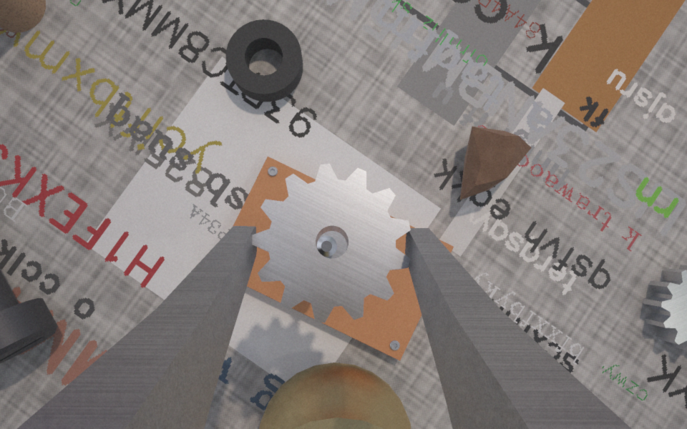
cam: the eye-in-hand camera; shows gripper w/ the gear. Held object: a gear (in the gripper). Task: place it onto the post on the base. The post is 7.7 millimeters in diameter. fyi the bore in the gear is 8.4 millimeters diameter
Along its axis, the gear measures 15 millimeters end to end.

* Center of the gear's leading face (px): (332, 245)
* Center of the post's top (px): (326, 246)
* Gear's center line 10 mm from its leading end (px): (332, 243)
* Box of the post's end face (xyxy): [321, 240, 332, 251]
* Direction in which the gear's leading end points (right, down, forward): [-0.02, 0.12, 0.99]
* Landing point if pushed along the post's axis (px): (331, 245)

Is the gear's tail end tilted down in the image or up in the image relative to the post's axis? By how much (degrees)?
Up, 4°

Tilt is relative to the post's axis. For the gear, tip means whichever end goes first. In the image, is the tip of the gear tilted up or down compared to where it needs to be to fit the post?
down

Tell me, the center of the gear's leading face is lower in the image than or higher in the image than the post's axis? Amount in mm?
Higher, 0.2 mm
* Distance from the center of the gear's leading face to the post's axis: 1.7 mm
